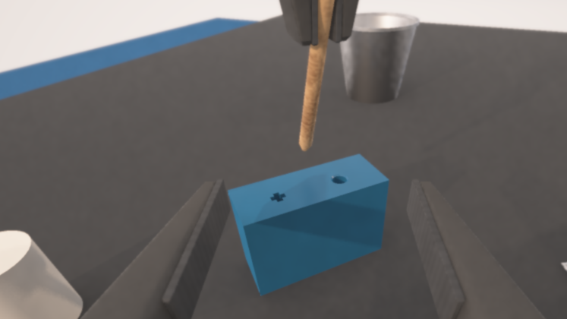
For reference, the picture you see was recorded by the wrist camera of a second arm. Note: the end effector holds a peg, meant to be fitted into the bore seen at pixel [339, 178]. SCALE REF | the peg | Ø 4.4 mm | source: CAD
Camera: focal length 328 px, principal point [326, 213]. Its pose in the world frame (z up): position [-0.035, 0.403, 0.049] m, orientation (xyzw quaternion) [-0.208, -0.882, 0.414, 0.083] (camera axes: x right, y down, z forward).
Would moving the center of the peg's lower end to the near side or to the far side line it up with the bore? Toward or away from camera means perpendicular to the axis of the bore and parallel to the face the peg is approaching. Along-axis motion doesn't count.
Near side
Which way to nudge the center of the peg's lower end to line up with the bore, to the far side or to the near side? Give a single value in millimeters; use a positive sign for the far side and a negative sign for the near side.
-8.7
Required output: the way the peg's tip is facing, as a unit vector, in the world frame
[0.06, -0.28, -0.96]
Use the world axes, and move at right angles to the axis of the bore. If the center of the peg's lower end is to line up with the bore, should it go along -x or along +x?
-x
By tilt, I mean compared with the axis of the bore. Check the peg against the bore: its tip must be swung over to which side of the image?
Right
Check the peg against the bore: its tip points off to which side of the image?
Left
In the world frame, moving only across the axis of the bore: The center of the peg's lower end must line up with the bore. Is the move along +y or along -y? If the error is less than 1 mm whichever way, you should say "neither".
+y
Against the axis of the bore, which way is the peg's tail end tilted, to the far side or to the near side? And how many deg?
13.3° to the near side
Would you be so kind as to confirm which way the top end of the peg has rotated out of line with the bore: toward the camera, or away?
Toward
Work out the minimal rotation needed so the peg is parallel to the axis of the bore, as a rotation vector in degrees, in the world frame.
[16, 4, 0]
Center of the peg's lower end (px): [304, 149]
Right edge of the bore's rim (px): [346, 178]
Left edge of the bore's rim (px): [332, 179]
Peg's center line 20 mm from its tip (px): [311, 99]
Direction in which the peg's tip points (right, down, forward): [-0.15, 0.60, 0.79]
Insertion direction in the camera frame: [0.03, 0.77, 0.64]
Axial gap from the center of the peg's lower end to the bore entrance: 7.2 mm
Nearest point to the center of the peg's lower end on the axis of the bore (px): [339, 160]
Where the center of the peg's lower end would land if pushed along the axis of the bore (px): [306, 166]
